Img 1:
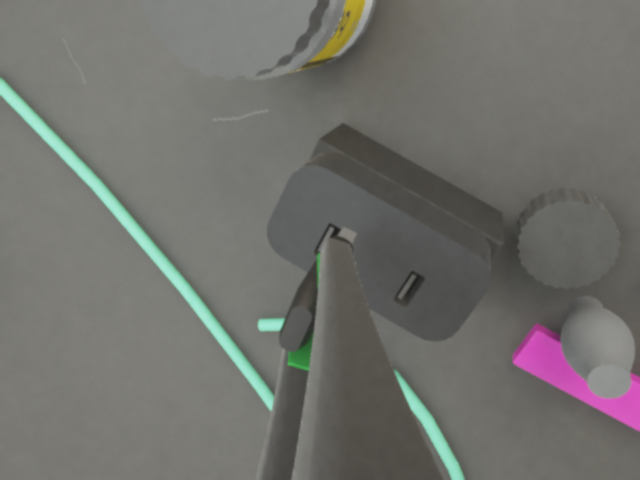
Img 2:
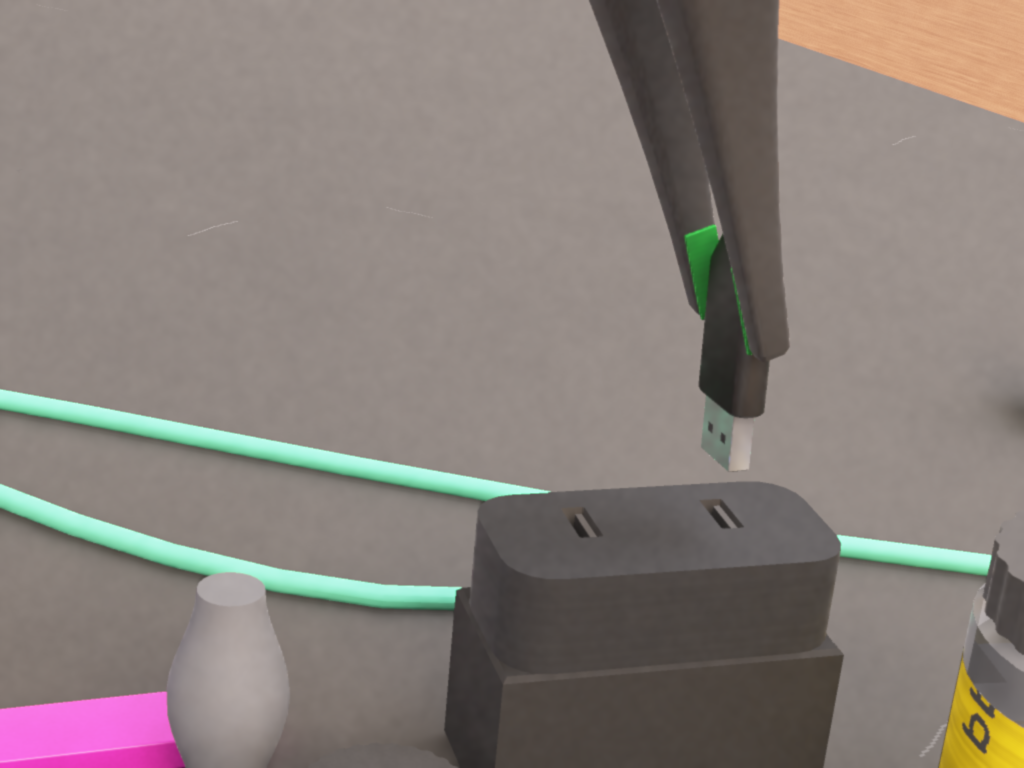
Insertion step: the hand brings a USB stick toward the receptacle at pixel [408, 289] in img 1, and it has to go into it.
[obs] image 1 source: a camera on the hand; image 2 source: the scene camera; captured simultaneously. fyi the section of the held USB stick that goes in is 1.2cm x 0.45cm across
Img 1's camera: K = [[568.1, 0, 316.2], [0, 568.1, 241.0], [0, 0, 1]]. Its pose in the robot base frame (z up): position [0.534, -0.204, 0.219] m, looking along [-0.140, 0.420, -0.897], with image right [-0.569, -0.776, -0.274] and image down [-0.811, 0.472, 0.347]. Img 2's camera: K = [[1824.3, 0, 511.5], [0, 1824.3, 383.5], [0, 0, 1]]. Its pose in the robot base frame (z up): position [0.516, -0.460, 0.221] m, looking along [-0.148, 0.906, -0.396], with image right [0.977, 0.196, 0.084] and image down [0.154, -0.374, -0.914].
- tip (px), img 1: (342, 247)
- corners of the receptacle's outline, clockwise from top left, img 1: (412, 270), (425, 278), (406, 307), (392, 300)
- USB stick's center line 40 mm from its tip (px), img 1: (300, 319)
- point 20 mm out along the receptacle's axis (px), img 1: (399, 319)
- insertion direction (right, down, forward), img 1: [0.27, -0.35, 0.90]
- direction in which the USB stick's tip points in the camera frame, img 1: [0.27, -0.39, 0.88]
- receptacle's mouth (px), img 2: (581, 522)
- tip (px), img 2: (724, 459)
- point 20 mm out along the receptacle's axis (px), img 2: (592, 429)
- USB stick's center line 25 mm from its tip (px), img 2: (737, 336)
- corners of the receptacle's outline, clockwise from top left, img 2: (560, 508), (583, 506), (603, 536), (579, 537)
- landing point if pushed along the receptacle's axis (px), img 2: (713, 536)
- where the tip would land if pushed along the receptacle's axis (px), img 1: (355, 227)

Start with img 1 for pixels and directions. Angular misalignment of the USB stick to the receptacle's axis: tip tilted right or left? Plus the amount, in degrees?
left, 1 deg

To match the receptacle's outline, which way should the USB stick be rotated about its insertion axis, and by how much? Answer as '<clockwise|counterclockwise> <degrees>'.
clockwise 4

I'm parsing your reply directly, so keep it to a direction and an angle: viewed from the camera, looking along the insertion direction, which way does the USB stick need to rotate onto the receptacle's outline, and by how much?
clockwise 4°

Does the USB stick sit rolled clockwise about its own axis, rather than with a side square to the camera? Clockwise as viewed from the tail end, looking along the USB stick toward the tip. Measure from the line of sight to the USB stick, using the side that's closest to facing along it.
no

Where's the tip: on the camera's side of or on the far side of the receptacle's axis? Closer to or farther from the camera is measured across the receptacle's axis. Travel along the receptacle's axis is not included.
camera's side

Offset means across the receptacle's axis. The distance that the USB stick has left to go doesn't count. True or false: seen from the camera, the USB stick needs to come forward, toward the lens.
False

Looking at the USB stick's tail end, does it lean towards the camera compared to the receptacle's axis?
no

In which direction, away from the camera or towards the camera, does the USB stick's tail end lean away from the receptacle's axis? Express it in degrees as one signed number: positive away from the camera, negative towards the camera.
+2

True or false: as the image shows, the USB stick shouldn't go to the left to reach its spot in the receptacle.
True

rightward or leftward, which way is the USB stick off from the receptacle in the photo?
leftward

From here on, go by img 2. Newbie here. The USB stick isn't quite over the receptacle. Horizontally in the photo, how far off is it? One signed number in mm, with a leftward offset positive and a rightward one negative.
-25.7 mm
